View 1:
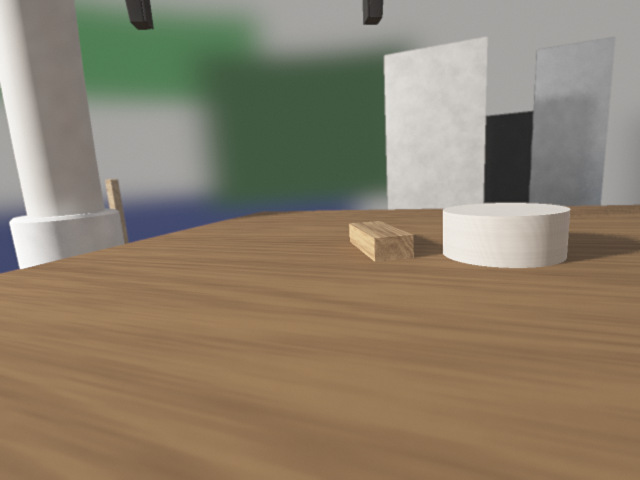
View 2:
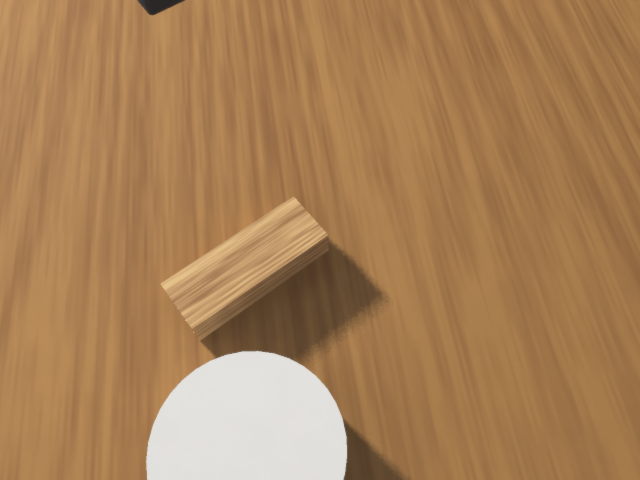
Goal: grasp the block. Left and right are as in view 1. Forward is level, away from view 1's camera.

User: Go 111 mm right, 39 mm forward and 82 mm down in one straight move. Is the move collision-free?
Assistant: Yes
